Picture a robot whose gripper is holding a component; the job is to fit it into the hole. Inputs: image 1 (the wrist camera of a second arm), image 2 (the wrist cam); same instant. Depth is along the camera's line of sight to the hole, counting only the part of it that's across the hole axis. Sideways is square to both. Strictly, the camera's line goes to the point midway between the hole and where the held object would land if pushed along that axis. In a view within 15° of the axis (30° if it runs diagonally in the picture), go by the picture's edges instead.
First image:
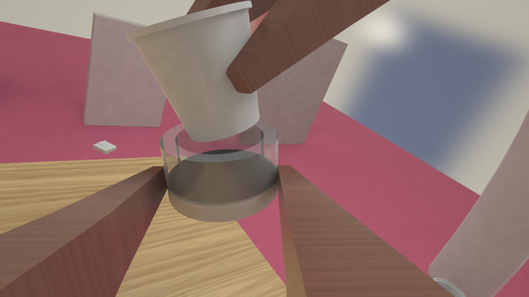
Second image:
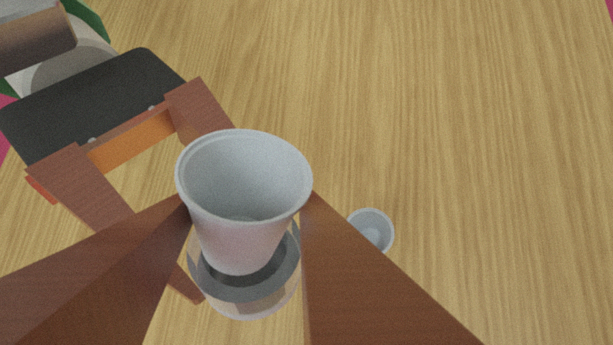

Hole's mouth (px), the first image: (220, 135)
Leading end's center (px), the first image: (224, 125)
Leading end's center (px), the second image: (238, 243)
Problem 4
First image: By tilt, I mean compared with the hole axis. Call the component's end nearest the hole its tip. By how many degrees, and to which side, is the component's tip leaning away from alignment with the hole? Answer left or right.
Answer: 14 degrees, right
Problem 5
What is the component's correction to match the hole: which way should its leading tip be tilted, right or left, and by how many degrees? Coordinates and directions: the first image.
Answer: Left, 14 degrees
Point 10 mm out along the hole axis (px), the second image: (241, 233)
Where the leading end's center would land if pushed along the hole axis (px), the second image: (240, 247)
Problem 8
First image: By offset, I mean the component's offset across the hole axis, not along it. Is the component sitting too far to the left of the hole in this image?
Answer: No
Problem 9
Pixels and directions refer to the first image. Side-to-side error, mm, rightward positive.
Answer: 2.1 mm
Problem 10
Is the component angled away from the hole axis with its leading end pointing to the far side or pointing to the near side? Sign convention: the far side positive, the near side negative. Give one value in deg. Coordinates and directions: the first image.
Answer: -3
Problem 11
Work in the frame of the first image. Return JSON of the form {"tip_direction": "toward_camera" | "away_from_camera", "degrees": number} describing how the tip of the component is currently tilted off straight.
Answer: {"tip_direction": "toward_camera", "degrees": 3}
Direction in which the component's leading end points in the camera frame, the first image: [0.24, 0.88, 0.40]
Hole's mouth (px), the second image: (244, 244)
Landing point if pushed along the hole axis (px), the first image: (225, 135)
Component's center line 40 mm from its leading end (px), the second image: (246, 172)
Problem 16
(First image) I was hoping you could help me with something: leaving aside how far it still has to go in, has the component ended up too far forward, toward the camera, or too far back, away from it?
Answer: forward
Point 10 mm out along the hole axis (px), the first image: (218, 111)
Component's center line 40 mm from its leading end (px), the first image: (190, 21)
